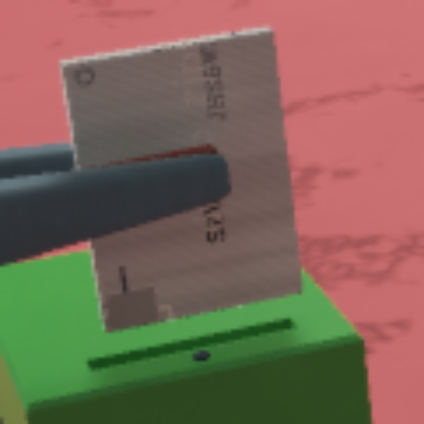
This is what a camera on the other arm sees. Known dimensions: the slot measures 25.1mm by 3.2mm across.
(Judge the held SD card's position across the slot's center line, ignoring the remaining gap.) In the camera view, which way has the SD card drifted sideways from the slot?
To the right
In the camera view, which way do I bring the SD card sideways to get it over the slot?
To the left
